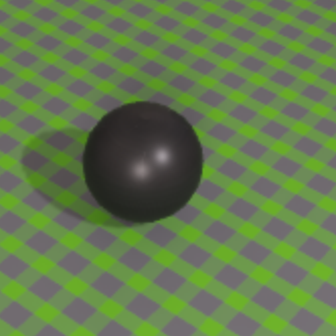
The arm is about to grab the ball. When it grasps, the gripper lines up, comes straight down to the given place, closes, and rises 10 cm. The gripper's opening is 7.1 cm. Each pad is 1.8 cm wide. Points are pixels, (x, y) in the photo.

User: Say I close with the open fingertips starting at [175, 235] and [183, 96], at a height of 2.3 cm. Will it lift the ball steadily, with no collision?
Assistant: Yes.
